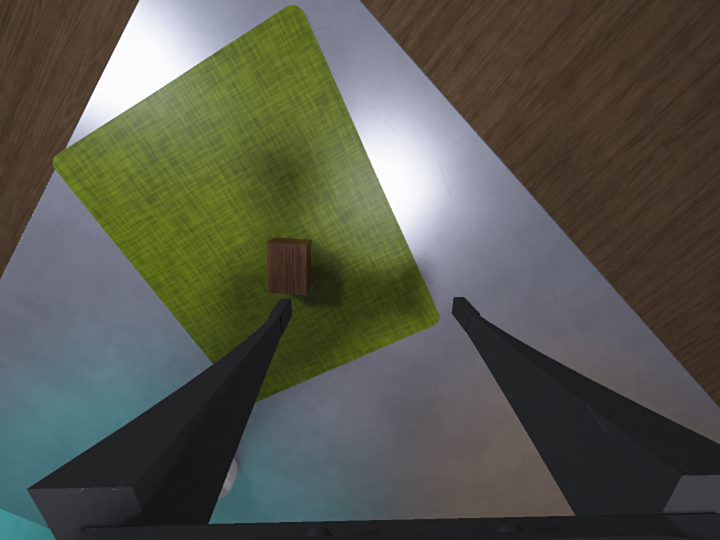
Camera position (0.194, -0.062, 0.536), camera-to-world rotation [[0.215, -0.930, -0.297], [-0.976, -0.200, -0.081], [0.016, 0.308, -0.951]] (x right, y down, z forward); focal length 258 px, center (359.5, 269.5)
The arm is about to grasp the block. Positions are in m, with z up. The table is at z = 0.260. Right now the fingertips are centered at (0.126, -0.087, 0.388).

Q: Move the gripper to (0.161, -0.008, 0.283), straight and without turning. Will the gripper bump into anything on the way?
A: No.

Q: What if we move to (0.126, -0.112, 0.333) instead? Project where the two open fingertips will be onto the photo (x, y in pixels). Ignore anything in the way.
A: (336, 283) and (456, 282)

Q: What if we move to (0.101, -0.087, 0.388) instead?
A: (286, 340) and (440, 338)
